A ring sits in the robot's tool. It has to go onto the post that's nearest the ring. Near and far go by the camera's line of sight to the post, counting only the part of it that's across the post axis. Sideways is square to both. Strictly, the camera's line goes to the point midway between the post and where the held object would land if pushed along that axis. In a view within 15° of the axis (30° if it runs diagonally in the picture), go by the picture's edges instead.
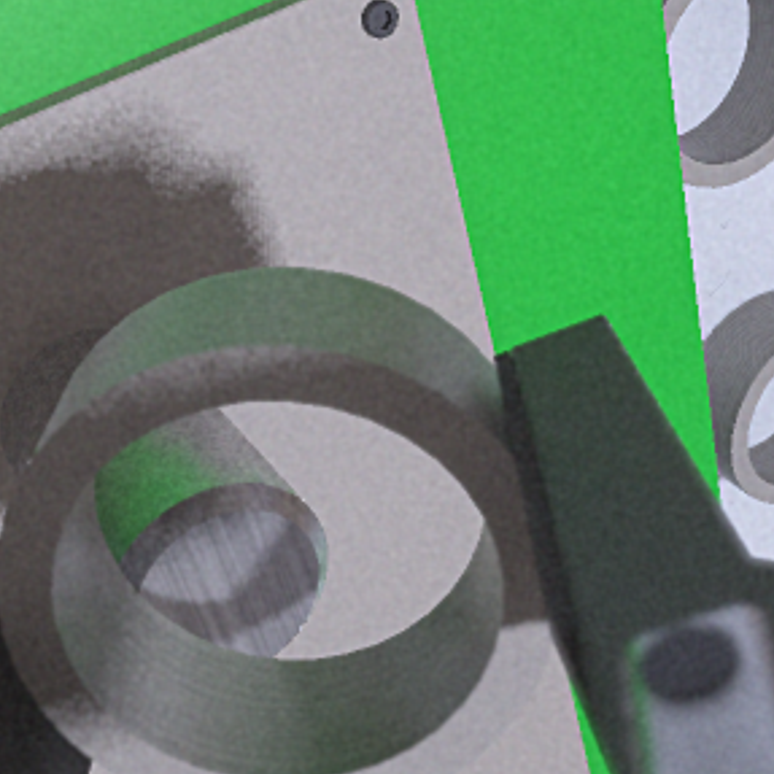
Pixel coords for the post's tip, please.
(229, 598)
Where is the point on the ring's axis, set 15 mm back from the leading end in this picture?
(279, 596)
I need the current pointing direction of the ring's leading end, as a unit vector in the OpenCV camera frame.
[0.00, -0.42, 0.91]
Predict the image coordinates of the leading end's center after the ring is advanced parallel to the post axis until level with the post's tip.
(230, 431)
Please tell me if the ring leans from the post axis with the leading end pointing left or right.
Right
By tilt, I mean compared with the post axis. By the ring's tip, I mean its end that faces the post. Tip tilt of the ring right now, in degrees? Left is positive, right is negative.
-23°
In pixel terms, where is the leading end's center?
(290, 498)
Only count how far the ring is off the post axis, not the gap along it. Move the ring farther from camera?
Yes
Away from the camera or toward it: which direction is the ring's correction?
Away from the camera.
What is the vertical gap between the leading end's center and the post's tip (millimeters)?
13.1 mm
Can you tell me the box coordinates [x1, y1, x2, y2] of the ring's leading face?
[44, 267, 534, 695]
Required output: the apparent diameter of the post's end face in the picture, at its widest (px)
203 px
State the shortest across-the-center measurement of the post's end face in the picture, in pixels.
151 px
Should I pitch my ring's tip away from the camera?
No.
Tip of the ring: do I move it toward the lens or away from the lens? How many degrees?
Toward the lens, 17°
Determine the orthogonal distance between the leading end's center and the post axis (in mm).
18.7 mm
